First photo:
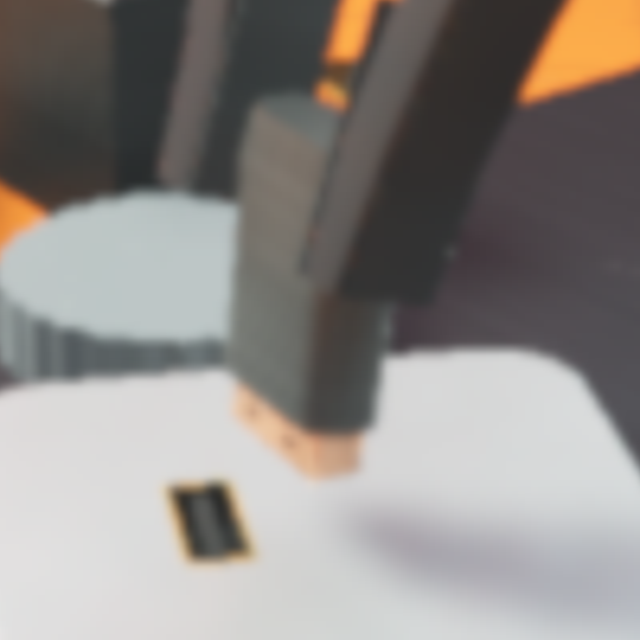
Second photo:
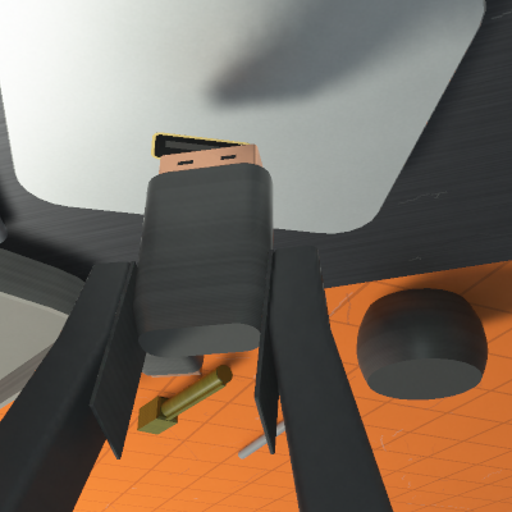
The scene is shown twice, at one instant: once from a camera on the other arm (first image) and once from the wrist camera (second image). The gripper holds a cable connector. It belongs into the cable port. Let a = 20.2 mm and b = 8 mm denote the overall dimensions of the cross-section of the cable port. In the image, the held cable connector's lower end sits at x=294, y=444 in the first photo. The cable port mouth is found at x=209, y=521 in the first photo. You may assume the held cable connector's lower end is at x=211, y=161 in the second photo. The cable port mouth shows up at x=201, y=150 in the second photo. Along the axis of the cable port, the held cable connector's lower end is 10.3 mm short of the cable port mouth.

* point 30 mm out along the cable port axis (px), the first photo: x=206, y=295
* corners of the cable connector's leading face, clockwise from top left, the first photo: x=228, y=416, x=279, y=407, x=363, y=474, x=311, y=484
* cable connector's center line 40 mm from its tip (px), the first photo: x=325, y=129
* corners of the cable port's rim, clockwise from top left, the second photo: x=155, y=133, x=250, y=144, x=244, y=167, x=153, y=156
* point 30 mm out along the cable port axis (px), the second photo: x=193, y=271
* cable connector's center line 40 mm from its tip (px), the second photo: x=200, y=337
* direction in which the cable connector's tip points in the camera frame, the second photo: [0.02, -0.81, 0.58]
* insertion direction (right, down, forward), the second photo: [0.02, -0.86, 0.51]
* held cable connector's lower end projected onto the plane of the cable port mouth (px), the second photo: x=214, y=121
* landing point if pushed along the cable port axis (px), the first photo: x=294, y=520
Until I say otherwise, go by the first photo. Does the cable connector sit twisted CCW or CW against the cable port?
It sits twisted 20.6° CCW.
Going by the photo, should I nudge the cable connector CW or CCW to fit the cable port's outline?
Nudge it 20.6° CW.
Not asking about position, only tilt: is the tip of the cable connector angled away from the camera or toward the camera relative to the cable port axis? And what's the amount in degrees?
toward, 1.4°
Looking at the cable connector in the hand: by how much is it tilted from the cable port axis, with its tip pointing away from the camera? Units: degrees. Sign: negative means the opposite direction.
-1.4
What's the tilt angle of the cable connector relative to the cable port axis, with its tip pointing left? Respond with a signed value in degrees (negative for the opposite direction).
5.0
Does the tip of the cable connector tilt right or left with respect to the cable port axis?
left
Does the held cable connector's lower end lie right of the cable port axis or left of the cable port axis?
right
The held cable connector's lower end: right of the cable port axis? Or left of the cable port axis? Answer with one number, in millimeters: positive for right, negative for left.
10.4
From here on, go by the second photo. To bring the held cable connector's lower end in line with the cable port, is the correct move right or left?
left
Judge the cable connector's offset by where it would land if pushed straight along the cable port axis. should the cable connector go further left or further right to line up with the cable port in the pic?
further left
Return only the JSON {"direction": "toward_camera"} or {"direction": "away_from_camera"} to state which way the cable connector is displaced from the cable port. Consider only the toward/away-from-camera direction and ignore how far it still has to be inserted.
{"direction": "toward_camera"}
